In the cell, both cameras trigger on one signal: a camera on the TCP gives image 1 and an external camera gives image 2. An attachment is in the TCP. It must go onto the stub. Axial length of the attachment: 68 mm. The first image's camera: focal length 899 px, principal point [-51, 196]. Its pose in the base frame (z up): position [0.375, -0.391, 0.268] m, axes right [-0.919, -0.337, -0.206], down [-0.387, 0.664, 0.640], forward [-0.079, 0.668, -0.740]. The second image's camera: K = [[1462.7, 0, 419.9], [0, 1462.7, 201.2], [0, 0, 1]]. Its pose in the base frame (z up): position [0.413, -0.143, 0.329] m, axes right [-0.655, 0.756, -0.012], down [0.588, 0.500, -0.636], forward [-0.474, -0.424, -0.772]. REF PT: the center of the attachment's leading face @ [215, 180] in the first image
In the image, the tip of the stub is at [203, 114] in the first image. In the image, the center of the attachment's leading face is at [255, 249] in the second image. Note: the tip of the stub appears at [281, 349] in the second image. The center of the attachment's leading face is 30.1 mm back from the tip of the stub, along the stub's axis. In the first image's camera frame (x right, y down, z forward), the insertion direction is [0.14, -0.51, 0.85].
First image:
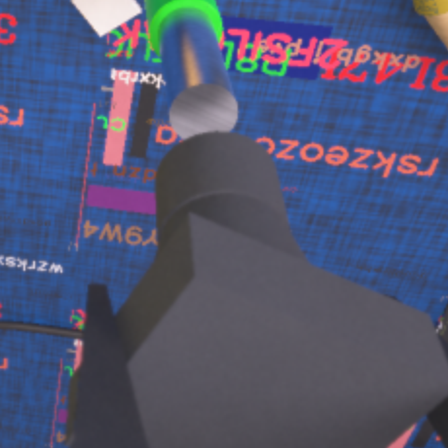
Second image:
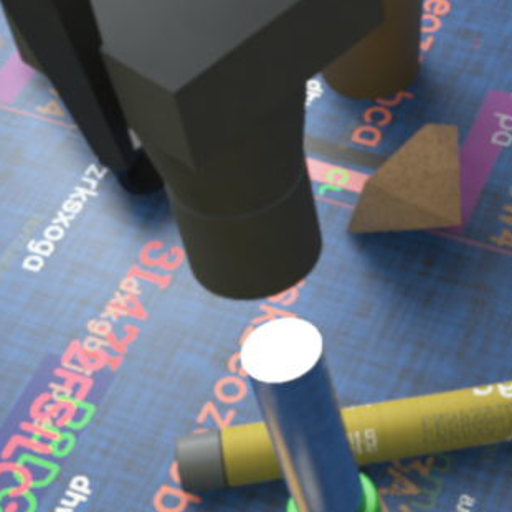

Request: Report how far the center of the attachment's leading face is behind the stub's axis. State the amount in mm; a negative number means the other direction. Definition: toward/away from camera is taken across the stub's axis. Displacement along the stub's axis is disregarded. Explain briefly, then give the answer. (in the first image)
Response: The first image: leading end at [215, 180], stub at [203, 114]
The second image: leading end at [255, 249], stub at [281, 349]
Let g be the gap along the axis, d the offset away from the first image's camera, and s the offset to the right in the first image
s ≈ -0.7 mm
In the first image it looks 14.8 mm out along the axis: 0.45 g + 0.9 d = 14.8
In the second image it looks 19.6 mm out along the axis: 0.68 g - 0.23 d + 0.7 s = 19.6
Solving: g = 30.0 mm, d = 1.4 mm
Answer: 1.4
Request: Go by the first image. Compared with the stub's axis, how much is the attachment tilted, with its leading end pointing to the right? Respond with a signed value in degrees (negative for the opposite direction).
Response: 2
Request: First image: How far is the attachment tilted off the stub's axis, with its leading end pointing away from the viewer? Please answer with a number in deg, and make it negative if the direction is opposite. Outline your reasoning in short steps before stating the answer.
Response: Leading end at [215, 180]
50 mm back along its center line: [236, 340]
If it were straight, that would be at [246, 325]
The difference has a component of 13.7 px away from the viewer
At about 4.52 px/mm, that's 13.7 / 4.52 = 3.0 mm
Its back end leans asin(3.0 / 50) = 3° that way, so its leading end points toward the viewer
Answer: -3
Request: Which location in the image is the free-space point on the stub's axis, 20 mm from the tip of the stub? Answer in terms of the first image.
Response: [211, 152]
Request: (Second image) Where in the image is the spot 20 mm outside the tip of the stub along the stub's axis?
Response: [259, 283]
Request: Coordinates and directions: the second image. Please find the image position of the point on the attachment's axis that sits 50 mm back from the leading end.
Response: [205, 50]
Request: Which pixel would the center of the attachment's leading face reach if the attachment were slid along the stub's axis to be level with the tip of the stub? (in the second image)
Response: [288, 351]
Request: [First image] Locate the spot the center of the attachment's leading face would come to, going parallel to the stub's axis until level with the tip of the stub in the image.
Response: [202, 120]
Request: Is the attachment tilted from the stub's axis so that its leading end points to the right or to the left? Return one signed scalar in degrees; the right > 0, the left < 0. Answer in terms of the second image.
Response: -3
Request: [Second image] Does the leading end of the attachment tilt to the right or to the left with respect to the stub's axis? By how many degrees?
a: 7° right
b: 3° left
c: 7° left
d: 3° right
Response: b
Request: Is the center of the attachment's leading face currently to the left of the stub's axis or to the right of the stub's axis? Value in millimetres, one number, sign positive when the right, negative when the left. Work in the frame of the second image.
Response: 1.3
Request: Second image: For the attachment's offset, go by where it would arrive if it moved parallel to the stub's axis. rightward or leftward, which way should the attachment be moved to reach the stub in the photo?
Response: leftward
